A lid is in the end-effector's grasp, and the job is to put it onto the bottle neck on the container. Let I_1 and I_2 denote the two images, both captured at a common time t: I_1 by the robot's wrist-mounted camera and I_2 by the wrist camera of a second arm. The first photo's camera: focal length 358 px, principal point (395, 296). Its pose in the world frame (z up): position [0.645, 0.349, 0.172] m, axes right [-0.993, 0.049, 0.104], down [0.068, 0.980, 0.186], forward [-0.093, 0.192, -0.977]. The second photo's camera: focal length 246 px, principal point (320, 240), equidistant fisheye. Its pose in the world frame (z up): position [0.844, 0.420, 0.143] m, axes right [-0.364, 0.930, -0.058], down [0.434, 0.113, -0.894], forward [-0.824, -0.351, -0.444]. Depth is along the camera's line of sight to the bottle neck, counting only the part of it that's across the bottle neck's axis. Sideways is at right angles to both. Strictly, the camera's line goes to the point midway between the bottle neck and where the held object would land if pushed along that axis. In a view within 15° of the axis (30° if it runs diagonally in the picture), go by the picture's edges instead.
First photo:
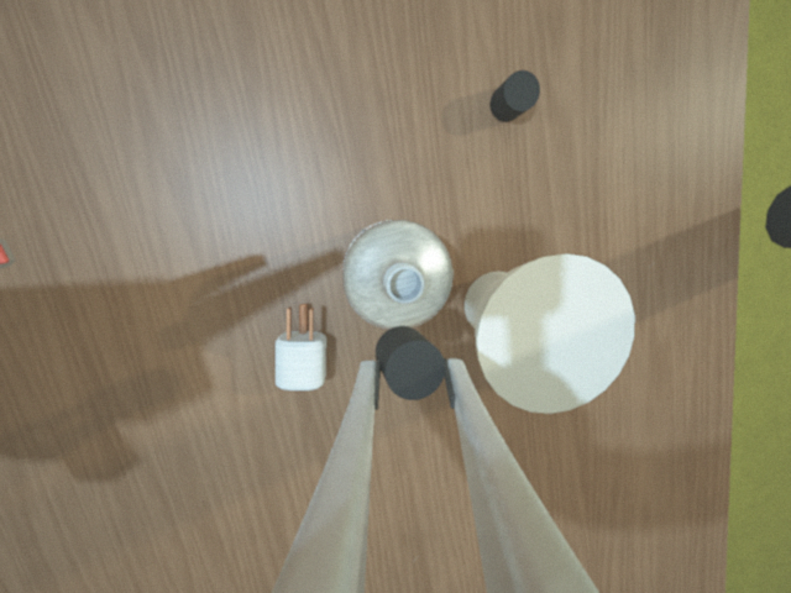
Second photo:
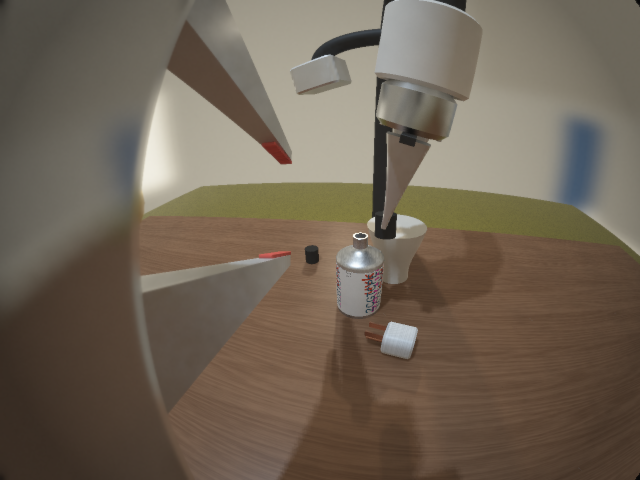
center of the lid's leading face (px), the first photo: (400, 351)
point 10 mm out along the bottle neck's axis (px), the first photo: (409, 289)
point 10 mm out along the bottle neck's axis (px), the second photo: (360, 226)
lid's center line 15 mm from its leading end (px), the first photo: (410, 364)
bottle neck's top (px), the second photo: (360, 235)
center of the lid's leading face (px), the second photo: (385, 235)

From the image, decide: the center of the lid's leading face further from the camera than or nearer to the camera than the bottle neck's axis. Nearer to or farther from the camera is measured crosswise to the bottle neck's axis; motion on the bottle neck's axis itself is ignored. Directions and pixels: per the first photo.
further

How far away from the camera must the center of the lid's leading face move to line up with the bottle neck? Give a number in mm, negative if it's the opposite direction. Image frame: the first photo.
-21.6
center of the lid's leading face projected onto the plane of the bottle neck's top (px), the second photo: (384, 240)

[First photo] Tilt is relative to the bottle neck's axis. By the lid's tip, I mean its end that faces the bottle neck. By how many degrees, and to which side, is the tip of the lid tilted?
6.5° to the left

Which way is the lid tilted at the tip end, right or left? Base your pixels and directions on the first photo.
Left

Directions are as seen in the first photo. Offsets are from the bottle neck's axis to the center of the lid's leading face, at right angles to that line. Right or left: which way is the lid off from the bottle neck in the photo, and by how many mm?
Left, 13.3 mm

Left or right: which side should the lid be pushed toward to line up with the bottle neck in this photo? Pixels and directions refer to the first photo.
right
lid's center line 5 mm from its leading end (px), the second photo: (385, 230)
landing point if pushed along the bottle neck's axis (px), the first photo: (399, 347)
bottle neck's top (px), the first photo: (405, 285)
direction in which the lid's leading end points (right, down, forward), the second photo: [0.05, 0.94, 0.34]
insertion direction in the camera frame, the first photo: [-0.10, -0.19, 0.98]

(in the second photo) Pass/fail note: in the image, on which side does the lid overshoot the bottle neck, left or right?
Right

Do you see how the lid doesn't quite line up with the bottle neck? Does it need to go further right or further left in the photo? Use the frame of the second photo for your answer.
It needs to go further left.

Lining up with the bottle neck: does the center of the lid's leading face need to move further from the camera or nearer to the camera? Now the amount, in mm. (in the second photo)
further, 7.6 mm

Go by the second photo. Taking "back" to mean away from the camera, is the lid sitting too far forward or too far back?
too far forward
